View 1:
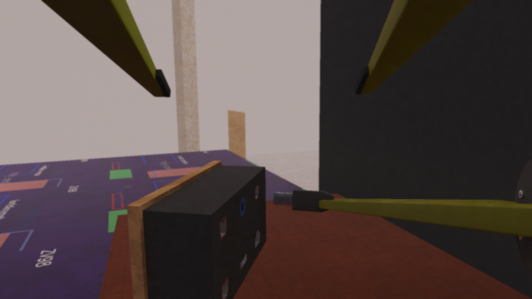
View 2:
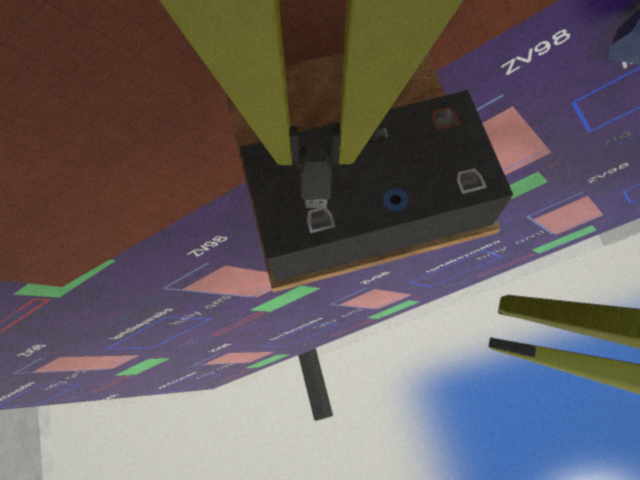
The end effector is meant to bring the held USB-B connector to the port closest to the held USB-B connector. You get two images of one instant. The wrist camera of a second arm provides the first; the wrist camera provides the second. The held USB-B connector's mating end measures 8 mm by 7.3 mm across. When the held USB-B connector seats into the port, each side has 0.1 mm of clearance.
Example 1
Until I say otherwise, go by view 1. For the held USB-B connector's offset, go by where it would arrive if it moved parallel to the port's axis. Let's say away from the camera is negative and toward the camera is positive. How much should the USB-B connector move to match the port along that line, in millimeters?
+1.1 mm
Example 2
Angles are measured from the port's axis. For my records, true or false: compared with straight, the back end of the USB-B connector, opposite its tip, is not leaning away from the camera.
True
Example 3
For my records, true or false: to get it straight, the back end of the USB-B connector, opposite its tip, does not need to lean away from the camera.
False
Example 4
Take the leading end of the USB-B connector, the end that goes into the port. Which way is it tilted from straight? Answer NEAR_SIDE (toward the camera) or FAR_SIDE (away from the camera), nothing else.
FAR_SIDE
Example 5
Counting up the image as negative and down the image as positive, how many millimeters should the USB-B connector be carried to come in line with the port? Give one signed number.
-3.5 mm
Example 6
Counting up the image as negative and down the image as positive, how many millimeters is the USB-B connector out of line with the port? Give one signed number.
+3.5 mm
